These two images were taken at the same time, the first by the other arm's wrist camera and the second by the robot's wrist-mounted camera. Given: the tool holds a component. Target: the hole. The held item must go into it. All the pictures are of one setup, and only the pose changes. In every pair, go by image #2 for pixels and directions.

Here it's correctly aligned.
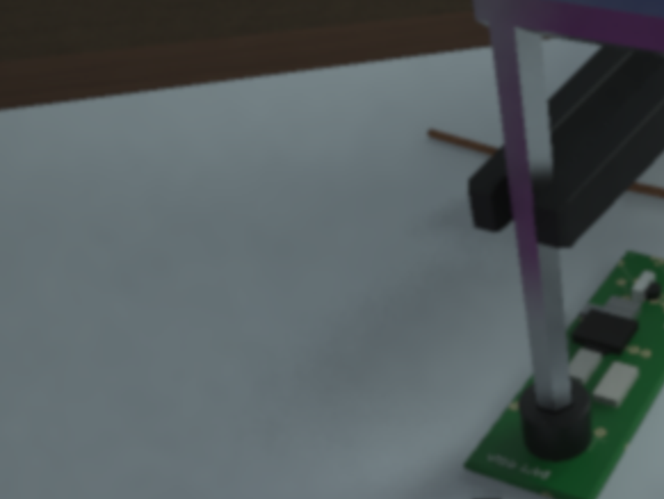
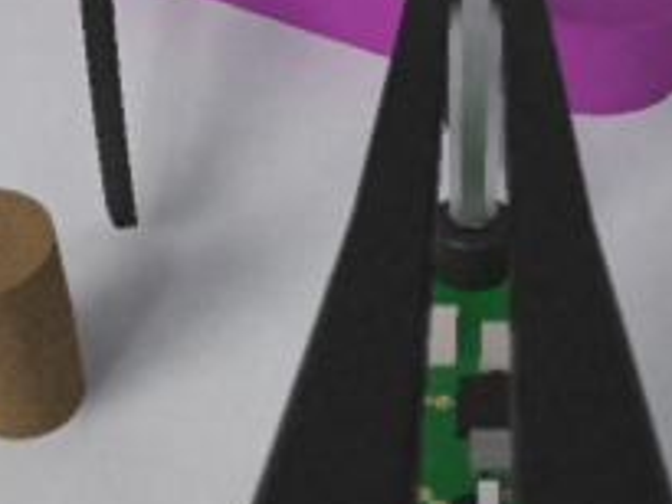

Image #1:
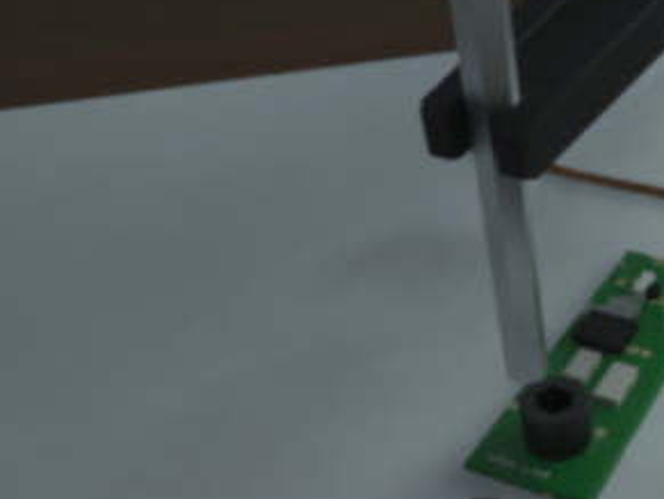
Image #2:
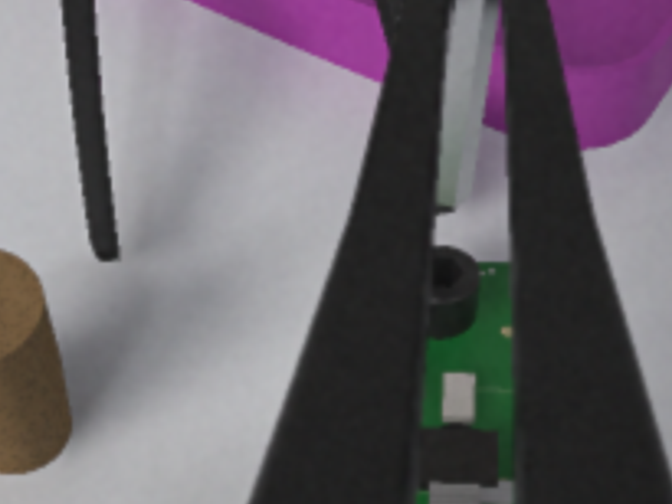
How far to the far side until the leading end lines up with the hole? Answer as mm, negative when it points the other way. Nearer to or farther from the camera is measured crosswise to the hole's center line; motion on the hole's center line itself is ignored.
-6
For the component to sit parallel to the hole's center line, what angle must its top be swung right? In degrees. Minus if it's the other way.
-3
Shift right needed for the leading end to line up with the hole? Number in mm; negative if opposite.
-1
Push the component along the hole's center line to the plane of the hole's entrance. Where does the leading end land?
[445, 243]

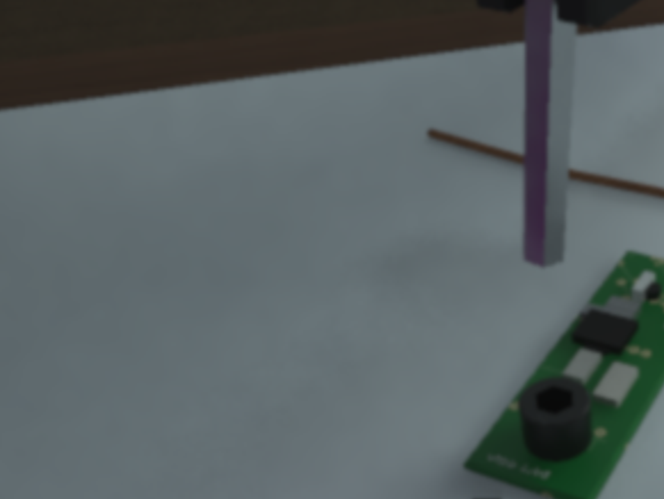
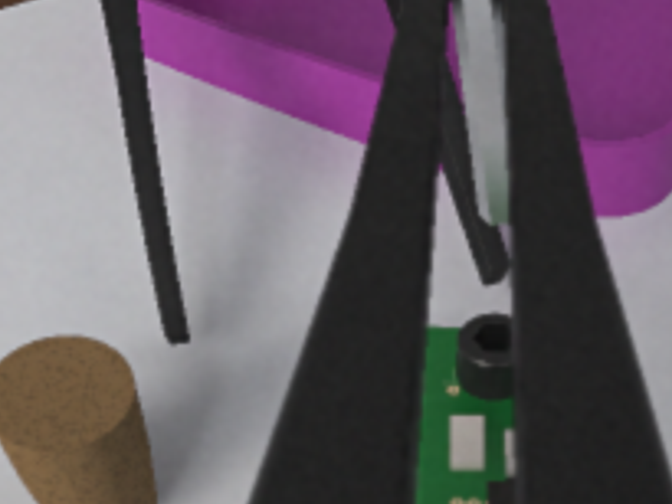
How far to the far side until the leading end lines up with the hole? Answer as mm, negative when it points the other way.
1
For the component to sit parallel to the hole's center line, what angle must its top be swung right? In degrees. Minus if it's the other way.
6
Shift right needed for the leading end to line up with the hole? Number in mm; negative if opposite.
0
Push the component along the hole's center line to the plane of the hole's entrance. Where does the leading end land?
[496, 343]

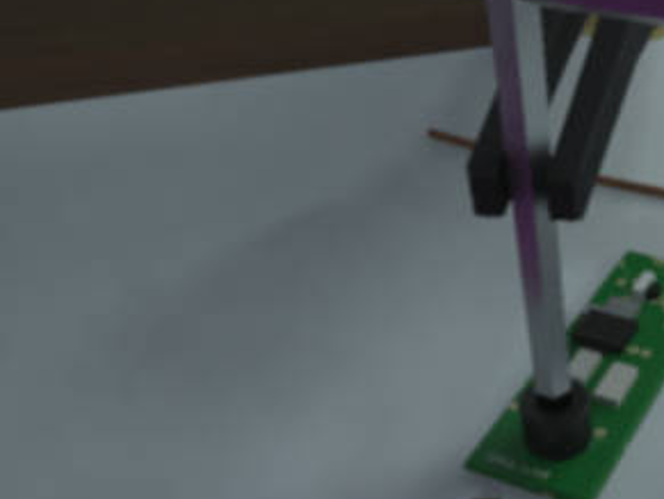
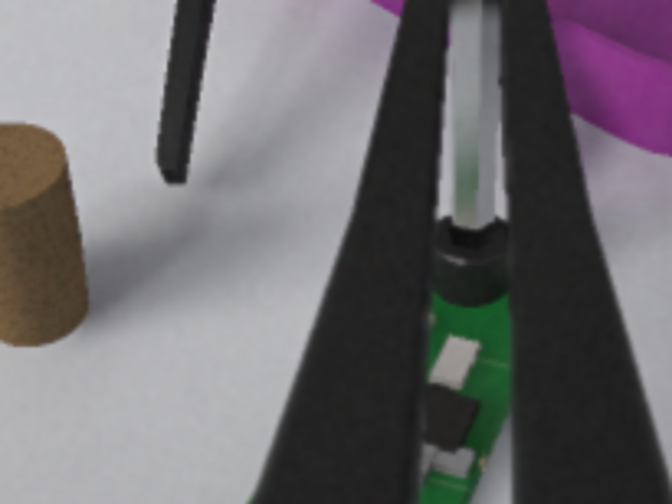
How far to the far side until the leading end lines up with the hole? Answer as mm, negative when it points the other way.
0
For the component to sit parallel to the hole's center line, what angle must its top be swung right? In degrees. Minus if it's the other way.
0
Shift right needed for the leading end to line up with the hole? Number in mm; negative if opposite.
0
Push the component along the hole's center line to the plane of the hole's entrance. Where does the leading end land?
[471, 234]

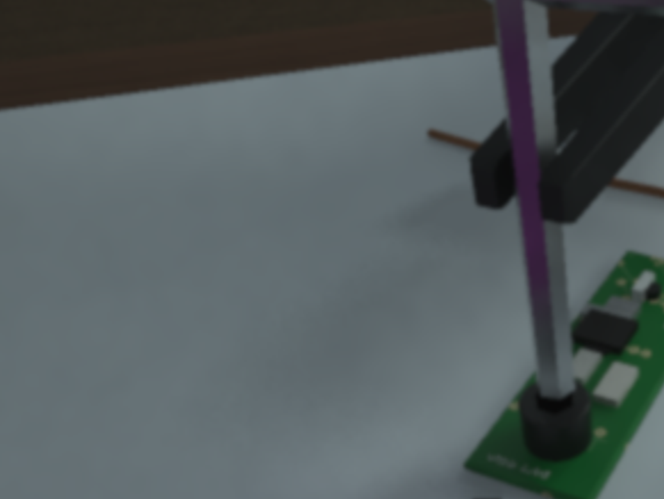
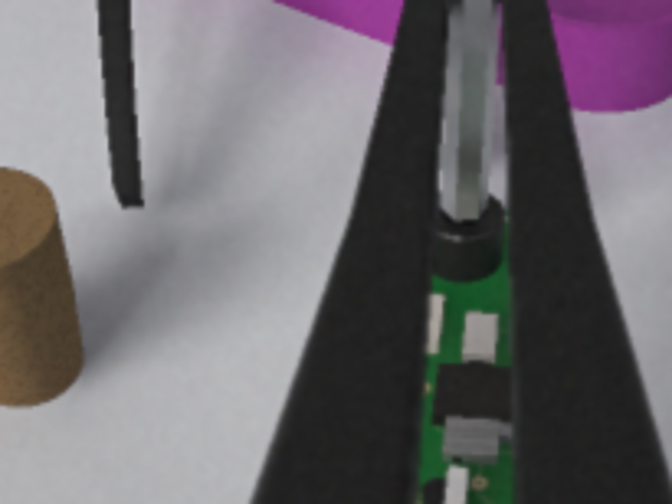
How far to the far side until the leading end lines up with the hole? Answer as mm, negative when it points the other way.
1
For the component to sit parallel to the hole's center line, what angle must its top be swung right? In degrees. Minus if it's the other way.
-1
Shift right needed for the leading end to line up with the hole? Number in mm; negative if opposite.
0
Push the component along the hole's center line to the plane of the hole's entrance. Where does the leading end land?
[463, 216]

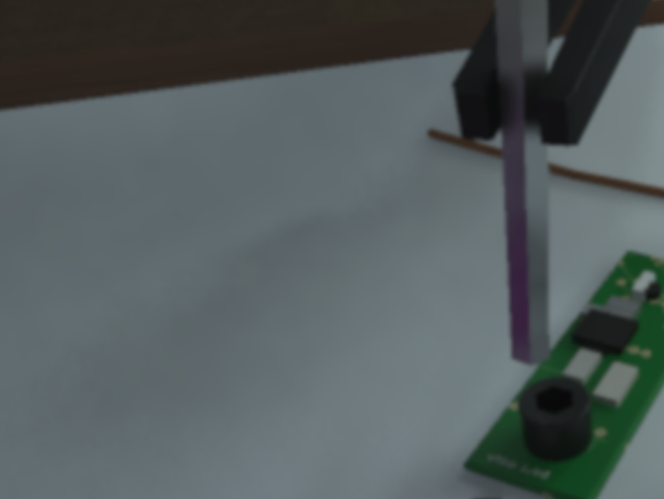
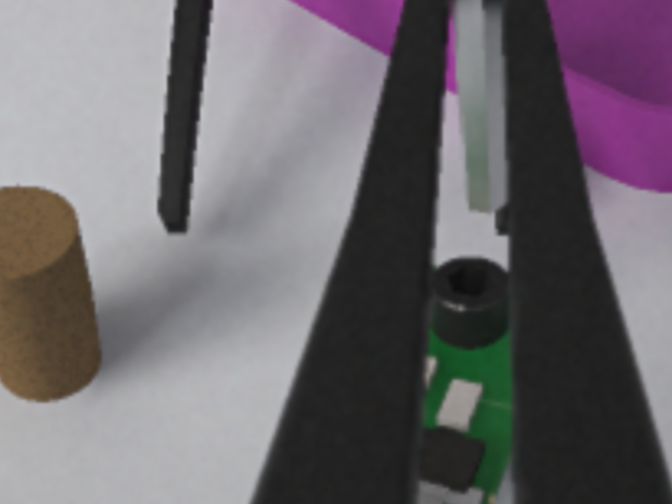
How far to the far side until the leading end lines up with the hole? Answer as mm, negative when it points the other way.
-4
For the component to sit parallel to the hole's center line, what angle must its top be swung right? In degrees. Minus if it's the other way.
3
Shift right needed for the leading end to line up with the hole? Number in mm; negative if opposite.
-2
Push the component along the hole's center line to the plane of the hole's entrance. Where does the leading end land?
[483, 264]
